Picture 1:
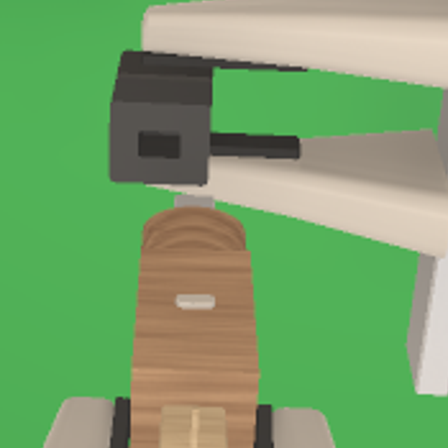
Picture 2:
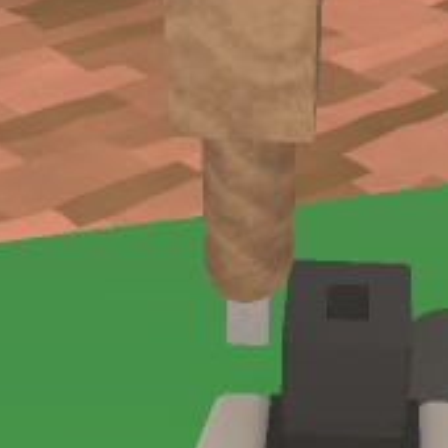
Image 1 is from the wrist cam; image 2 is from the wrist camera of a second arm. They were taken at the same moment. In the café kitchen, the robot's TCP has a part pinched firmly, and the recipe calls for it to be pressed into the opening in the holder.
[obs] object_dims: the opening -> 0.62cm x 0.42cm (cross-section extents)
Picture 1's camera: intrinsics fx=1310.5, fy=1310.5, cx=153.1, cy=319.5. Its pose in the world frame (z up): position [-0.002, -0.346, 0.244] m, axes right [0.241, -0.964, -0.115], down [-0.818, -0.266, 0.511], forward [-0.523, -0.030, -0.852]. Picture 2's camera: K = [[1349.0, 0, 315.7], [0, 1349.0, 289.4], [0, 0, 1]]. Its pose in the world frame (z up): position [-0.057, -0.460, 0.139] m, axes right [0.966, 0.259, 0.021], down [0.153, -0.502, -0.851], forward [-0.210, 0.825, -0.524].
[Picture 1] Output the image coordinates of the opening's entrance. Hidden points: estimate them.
(159, 144)
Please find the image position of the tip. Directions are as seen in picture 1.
(194, 206)
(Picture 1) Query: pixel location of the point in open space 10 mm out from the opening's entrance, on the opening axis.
(155, 172)
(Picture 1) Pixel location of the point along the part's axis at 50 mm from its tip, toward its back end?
(193, 390)
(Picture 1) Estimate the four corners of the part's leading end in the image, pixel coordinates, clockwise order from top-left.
(174, 193), (214, 195), (213, 219), (173, 217)
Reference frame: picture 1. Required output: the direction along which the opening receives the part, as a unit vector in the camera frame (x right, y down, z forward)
[0.05, -0.51, 0.86]
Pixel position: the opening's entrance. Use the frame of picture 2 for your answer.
(348, 301)
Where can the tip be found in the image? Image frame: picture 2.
(249, 326)
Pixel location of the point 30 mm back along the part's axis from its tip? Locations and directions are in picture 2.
(248, 52)
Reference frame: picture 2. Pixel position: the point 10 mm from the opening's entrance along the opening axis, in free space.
(351, 219)
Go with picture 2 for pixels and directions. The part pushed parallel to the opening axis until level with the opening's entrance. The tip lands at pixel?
(249, 330)
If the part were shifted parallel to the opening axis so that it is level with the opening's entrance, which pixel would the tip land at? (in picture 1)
(194, 205)
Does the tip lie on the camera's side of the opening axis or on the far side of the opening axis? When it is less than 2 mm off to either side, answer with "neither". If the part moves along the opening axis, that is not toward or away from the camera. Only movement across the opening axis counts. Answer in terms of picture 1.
Far side
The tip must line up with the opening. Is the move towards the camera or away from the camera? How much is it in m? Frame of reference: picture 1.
Towards, 0.0094 m
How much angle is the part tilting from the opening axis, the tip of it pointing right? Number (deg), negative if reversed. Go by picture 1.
-1
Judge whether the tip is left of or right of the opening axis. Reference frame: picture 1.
Right
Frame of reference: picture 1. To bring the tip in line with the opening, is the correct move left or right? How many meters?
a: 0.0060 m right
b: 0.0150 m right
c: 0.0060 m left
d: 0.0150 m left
c
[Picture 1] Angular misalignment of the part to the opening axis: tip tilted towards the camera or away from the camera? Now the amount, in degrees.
0 degrees
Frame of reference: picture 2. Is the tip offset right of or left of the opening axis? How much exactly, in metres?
Left, 0.0099 m
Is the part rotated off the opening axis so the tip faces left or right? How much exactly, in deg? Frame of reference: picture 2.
0 degrees
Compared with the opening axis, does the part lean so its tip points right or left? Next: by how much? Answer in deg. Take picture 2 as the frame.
0 degrees
